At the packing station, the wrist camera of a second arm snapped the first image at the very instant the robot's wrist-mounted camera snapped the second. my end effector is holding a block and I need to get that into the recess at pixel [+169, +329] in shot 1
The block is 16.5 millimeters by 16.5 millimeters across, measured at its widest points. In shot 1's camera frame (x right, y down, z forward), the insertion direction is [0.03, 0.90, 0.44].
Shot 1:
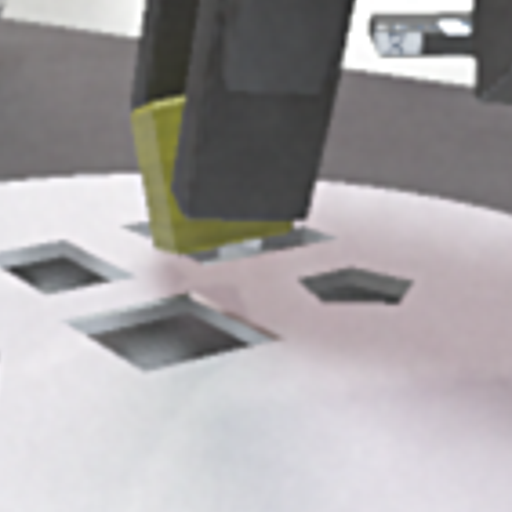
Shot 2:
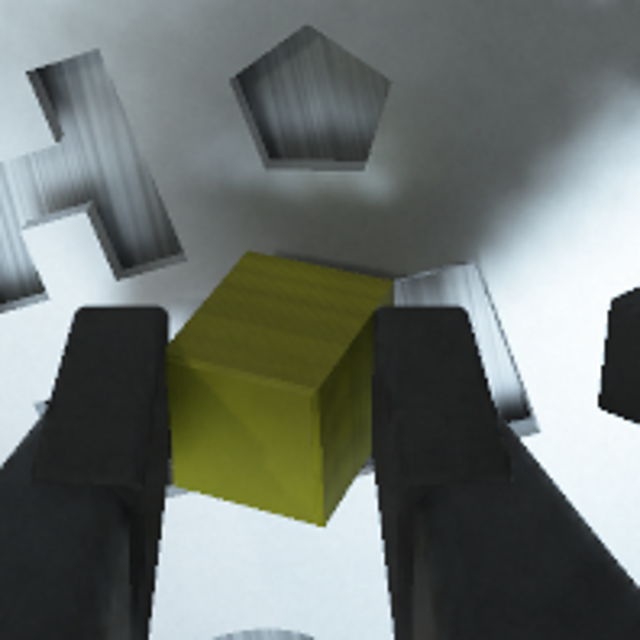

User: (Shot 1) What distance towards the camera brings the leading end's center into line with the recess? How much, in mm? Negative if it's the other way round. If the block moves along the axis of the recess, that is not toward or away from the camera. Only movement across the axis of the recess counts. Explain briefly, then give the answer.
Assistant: Shot 1: leading end at (221, 242), recess at (169, 329)
Shot 2: leading end at (324, 328), recess at (414, 371)
Let g be the gap along the axis, d the offset away from shot 1's camera, and s the offset to the right in shot 1
s ≈ 6.8 mm
In shot 1 it looks 12.4 mm out along the axis: 0.93 g + 0.36 d - 0.01 s = 12.4
In shot 2 it looks -10.1 mm across the axis (right is positive): -1.0 d + 0.08 s = -10.1
Solving: g = 9.3 mm, d = 10.6 mm
Answer: +10.6
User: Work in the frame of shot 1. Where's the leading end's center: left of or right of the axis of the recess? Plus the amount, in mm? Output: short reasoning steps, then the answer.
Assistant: Leading end at (221, 242), recess at (169, 329)
Gap along the axis ≈ 9.1 mm
Pushed straight in, it lands at (218, 303)
Its miss has a component of 48.6 px right
Scale that way ≈ 7.14 px/mm
Offset = 48.6 / 7.14 = 6.8 mm
Answer: Right, 6.8 mm
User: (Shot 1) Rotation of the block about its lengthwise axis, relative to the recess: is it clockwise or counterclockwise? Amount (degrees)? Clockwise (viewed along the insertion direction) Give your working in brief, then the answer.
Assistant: Across its leading end, its midline runs from (168, 252) to (273, 231)
Matched to the recess, that would run from (175, 253) to (265, 231)
So it's rolled about 21° clockwise
Answer: Clockwise, 21 degrees
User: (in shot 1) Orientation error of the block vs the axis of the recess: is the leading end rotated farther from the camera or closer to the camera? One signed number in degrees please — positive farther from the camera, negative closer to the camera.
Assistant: -13
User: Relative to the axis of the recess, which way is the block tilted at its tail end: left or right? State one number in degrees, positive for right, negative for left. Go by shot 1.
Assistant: -11
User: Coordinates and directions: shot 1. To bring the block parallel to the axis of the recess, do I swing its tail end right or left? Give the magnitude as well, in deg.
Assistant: Right, 11 degrees
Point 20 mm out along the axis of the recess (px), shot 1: (172, 186)
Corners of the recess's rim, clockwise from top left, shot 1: (66, 320), (190, 293), (278, 338), (145, 370)
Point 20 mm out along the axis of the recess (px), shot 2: (394, 467)
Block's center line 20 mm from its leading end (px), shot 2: (241, 441)
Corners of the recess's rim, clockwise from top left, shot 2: (294, 312), (473, 264), (535, 429), (359, 472)
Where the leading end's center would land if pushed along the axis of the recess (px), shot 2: (336, 290)
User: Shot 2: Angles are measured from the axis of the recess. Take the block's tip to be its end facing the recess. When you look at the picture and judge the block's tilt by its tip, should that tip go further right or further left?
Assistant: The tip should go further left.
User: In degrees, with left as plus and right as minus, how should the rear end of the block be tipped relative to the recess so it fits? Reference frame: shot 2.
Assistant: -13°
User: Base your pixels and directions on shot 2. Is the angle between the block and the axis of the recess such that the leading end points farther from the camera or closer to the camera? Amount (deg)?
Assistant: Closer, 11 degrees
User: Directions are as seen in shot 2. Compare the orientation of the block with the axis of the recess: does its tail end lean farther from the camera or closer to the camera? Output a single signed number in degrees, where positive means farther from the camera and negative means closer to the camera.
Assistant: +11
